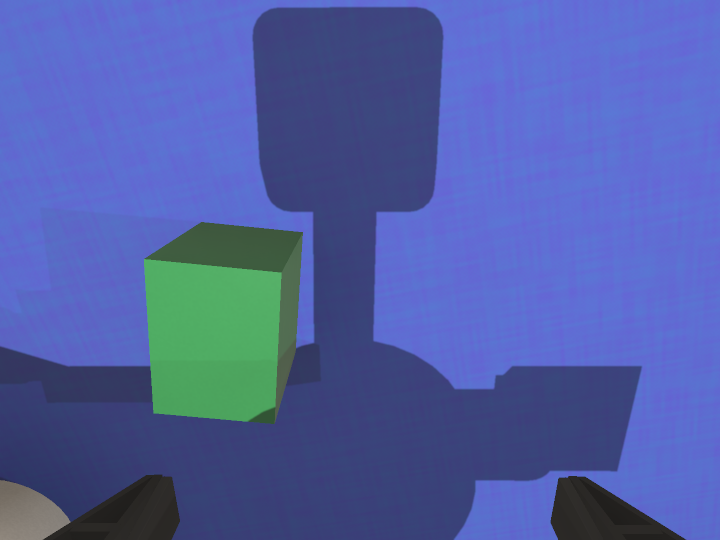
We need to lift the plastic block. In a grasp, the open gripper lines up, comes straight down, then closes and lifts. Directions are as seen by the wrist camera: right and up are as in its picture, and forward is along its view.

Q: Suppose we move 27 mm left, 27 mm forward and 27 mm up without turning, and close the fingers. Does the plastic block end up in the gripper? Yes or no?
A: Yes

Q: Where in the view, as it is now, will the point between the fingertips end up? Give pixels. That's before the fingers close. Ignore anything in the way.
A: (265, 350)

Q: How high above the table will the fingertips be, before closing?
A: 15 mm

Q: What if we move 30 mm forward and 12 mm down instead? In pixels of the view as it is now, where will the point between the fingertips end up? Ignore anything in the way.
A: (363, 487)

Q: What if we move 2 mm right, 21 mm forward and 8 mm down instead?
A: (370, 487)

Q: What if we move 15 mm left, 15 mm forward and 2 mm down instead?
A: (304, 476)

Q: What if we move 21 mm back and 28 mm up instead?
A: (365, 397)

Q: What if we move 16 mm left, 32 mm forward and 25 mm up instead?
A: (309, 354)
